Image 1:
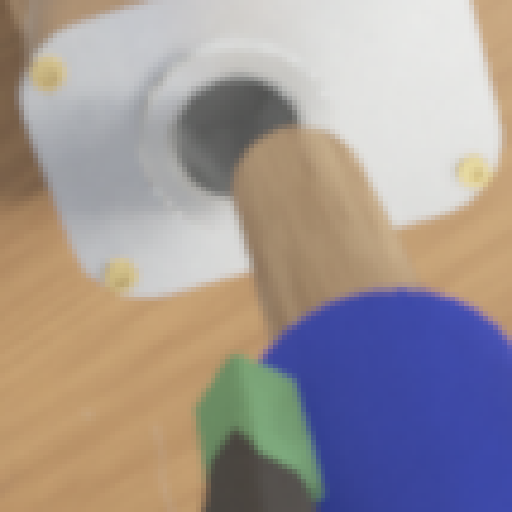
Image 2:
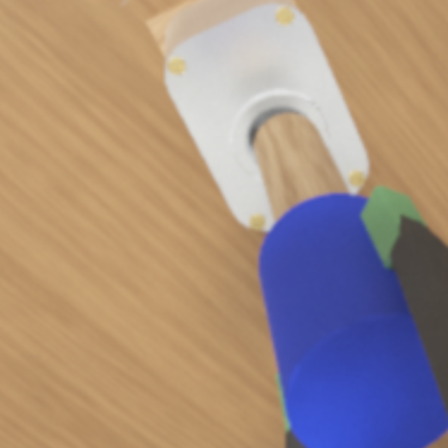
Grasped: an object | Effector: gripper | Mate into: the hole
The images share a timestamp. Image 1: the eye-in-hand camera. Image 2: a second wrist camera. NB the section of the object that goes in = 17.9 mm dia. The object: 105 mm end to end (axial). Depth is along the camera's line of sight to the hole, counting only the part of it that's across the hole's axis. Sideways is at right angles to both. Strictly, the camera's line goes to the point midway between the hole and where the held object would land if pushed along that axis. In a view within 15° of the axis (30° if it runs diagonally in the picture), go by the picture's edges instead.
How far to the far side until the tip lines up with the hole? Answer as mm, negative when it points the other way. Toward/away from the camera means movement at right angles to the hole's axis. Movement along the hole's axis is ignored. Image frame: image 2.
+5.9
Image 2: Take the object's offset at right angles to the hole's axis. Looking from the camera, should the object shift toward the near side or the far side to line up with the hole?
Far side
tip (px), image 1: (300, 190)
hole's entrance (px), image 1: (238, 141)
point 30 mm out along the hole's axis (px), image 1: (262, 220)
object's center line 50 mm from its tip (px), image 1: (364, 363)
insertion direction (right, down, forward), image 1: [0.00, -0.53, 0.85]
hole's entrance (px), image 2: (281, 139)
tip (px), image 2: (288, 145)
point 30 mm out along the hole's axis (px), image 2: (296, 180)
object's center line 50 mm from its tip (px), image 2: (321, 231)
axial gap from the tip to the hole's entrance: 20.2 mm
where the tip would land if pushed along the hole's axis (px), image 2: (278, 120)
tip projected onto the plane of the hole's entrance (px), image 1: (281, 140)
